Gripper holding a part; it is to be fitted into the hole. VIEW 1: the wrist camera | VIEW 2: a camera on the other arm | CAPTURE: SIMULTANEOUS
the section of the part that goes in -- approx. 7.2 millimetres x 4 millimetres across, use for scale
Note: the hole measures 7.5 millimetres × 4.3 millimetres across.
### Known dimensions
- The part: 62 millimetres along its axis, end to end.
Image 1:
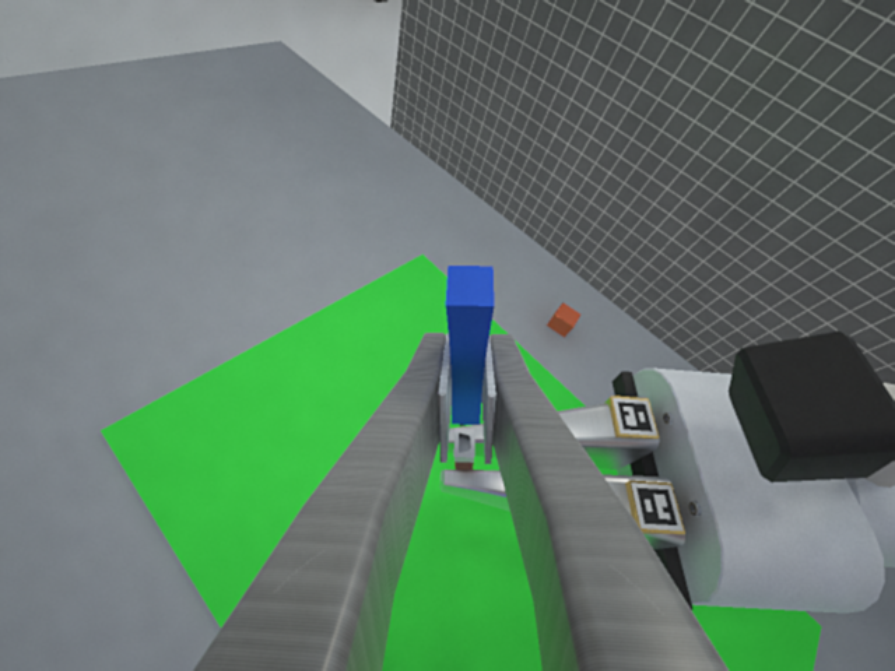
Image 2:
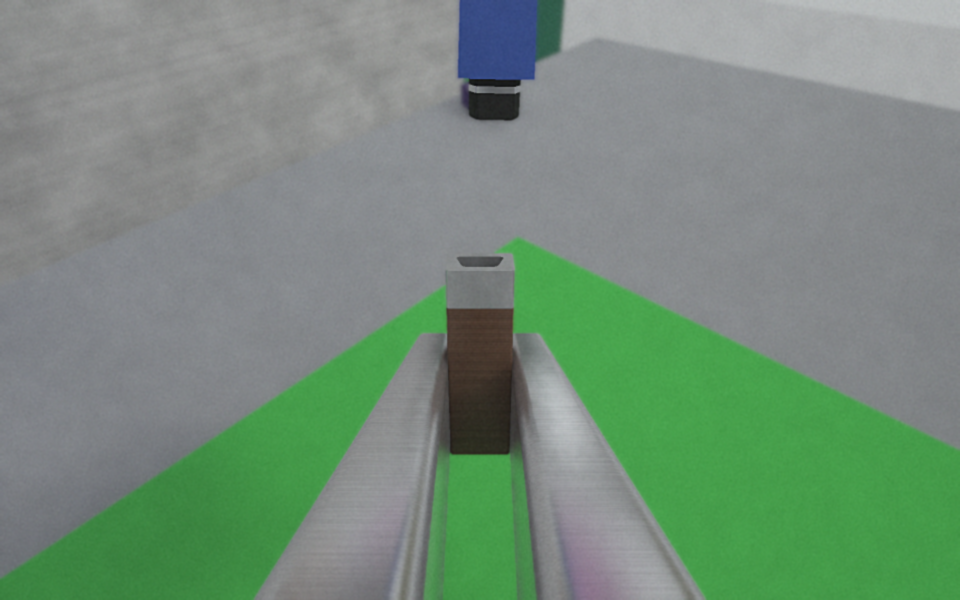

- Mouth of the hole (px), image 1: [464, 442]
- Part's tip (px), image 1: [465, 416]
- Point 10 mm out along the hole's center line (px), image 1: [464, 433]
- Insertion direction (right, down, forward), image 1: [0.04, 0.55, 0.83]
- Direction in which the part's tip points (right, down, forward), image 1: [0.03, 0.57, 0.82]
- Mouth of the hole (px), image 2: [480, 261]
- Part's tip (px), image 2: [494, 118]
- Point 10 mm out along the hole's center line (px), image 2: [480, 198]
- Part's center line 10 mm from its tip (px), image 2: [496, 38]
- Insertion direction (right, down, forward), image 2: [0.00, 0.90, 0.43]
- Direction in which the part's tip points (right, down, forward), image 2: [-0.02, 0.90, 0.44]
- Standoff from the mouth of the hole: 21 mm
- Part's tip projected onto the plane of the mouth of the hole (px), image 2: [492, 262]
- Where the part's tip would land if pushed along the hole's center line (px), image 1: [465, 437]

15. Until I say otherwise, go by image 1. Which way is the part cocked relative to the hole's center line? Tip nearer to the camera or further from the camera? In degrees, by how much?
1 degree nearer

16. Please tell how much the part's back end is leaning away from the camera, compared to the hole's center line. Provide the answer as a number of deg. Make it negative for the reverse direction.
1

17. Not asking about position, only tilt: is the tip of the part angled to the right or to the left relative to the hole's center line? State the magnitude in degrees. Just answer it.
0 degrees

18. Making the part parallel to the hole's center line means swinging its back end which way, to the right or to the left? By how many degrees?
0 degrees

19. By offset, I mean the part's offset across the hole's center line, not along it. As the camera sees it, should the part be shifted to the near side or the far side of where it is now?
the near side

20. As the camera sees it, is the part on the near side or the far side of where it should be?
the far side

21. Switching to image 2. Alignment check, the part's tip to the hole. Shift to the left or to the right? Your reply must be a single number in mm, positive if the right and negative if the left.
-2

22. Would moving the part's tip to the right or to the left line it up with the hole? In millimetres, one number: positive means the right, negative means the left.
-2

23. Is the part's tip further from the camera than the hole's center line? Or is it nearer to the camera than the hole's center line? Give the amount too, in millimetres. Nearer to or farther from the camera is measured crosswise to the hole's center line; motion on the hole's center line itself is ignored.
0 mm
